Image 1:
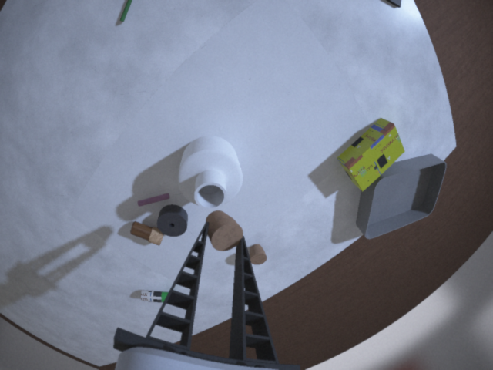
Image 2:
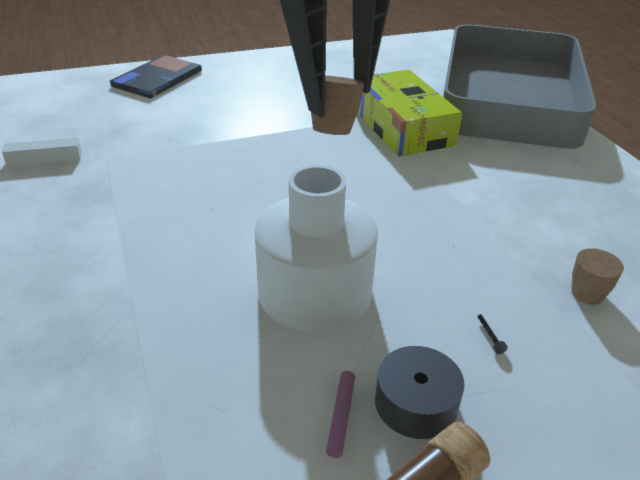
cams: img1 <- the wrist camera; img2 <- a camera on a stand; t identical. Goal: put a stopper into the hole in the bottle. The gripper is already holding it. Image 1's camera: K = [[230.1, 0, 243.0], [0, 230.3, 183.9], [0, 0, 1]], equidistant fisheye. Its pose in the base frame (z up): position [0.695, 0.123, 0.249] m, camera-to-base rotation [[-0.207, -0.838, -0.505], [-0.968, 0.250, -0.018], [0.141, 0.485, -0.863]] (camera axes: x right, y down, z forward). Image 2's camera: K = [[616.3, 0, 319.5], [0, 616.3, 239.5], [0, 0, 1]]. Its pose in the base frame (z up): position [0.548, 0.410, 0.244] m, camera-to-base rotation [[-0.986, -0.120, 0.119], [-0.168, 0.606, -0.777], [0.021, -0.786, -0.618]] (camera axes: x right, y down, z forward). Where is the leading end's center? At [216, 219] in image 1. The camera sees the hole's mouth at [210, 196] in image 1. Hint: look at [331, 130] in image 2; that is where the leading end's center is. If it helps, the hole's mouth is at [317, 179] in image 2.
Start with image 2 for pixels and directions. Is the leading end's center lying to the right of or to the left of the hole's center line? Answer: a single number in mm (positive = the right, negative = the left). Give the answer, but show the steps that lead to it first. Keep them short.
Leading end at [331, 130], hole at [317, 179]
Gap along the axis ≈ 27.1 mm
Pushed straight in, it lands at [329, 178]
Its miss has a component of 12.2 px to the right
Scale that way ≈ 1.98 px/mm
Offset = 12.2 / 1.98 = 6.2 mm
Answer: 6.2
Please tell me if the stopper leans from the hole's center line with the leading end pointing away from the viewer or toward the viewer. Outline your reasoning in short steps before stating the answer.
Leading end at [331, 130]
20 mm back along its center line: [336, 88]
If it were straight, that would be at [332, 91]
The difference has a component of 5.4 px away from the viewer
At about 0.92 px/mm, that's 5.4 / 0.92 = 5.9 mm
Its rear end leans asin(5.9 / 20) = 17° that way, so its leading end points toward the viewer
Answer: toward
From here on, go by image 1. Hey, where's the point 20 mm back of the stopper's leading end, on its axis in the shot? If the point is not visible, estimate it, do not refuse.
[225, 234]
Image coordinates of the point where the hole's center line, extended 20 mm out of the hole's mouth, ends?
[211, 209]
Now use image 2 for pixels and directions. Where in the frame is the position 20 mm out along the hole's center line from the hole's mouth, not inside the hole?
[318, 144]
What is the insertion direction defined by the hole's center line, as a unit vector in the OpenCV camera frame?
[-0.02, 0.79, 0.62]
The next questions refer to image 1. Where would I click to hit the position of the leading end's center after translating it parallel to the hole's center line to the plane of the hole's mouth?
[214, 201]
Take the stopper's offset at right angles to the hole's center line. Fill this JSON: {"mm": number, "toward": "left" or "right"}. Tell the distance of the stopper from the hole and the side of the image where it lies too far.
{"mm": 3.5, "toward": "right"}
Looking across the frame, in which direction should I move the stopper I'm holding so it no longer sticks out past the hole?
To the left.
